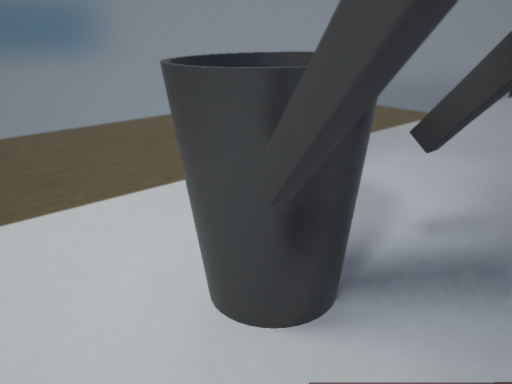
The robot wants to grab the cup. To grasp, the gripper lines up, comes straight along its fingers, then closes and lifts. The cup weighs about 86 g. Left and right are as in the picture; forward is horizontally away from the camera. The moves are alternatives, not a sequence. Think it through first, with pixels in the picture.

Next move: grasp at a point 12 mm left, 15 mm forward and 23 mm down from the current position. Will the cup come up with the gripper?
Open fingertips: (245, 230) and (372, 184)
Their height above the table: 52 mm
Way in: clear.
The fingers overlap it by 28 mm from their tips.
They meet a corner or a slope.
That's too steep for friction to hold.
Answer: No.

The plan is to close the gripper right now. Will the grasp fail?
Open fingertips: (283, 183) and (417, 142)
Their height above the table: 75 mm
Way in: clear.
Between the pads: nothing. They close 2 mm to the side of it.
Answer: Yes.

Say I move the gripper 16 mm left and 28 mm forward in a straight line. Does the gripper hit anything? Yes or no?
Path of the gripper's tip: (359, 160) to (305, 141)
Height above the table: 75 mm to 75 mm
After 19 mm, a finger hits the cup at (244, 155).
Answer: Yes
